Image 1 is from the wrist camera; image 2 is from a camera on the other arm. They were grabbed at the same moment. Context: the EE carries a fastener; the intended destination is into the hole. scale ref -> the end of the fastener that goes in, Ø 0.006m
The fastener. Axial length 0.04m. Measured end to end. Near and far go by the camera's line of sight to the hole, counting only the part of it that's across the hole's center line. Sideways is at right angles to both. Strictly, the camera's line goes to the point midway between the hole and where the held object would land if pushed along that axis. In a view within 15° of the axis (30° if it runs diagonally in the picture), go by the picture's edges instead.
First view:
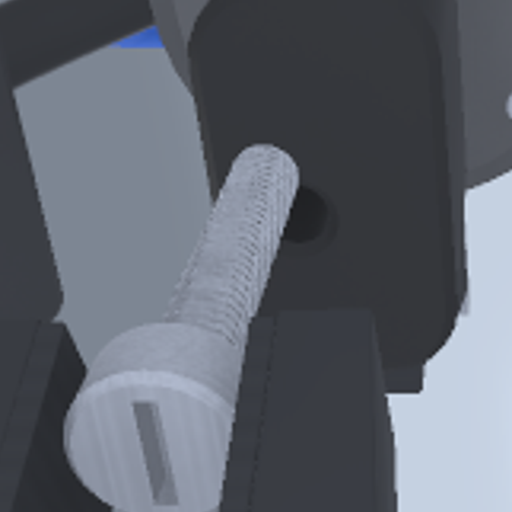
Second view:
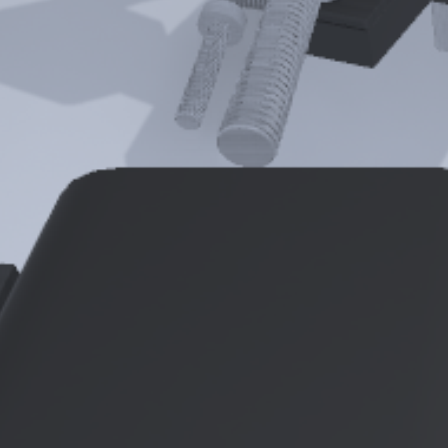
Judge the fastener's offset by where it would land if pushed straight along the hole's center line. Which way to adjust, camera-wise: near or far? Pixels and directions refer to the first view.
Far.

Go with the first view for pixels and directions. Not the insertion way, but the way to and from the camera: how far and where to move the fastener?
9 mm farther from the camera

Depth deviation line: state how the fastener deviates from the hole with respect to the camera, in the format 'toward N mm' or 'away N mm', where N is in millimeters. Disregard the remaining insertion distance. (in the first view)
toward 9 mm

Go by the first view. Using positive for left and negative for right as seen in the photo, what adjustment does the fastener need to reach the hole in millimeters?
-4 mm

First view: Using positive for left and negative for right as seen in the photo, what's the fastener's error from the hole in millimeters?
+4 mm

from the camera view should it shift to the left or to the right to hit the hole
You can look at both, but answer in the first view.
to the right
